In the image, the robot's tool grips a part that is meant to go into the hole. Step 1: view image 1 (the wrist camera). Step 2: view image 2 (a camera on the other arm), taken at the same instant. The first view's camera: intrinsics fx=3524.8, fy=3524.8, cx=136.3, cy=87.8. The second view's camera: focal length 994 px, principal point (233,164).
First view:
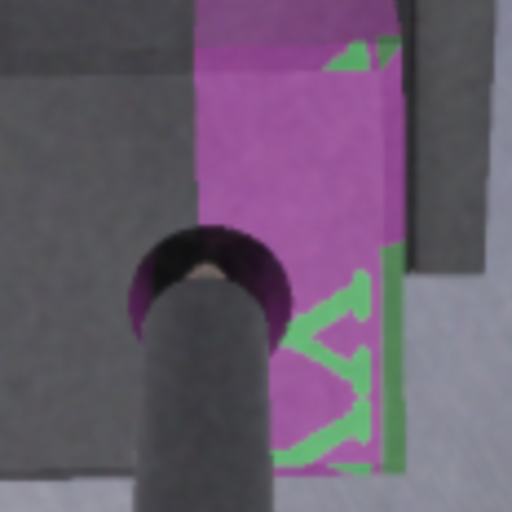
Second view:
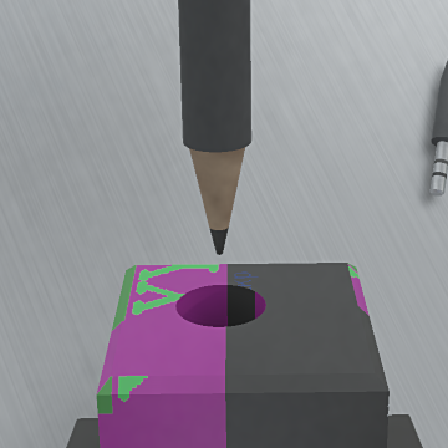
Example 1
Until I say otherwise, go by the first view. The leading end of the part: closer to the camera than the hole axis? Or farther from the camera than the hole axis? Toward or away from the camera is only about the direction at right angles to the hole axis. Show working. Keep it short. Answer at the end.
The first view: leading end at (206,265), hole at (210,303)
The second view: leading end at (219,253), hole at (220,305)
Let g be the gap along the axis, d the offset away from the first view's camera, and s the offset to the right in the first view
s ≈ -0.3 mm
In the first view it looks -2.7 mm out along the axis: 0.32 g + 0.95 d = -2.7
In the second view it looks 6.4 mm out along the axis: 0.89 g + 0.46 d + 0.03 s = 6.4
Solving: g = 10.5 mm, d = -6.4 mm
Answer: Closer
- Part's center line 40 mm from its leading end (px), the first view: (203,476)
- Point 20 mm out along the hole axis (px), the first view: (209,398)
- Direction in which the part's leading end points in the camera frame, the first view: [0.02, -0.26, 0.96]
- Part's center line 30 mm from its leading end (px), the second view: (214,15)
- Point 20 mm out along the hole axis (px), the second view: (218,165)
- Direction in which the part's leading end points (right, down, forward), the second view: [0.01, 0.94, 0.34]
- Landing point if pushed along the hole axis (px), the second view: (221,328)
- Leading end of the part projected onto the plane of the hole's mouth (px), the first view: (206,220)
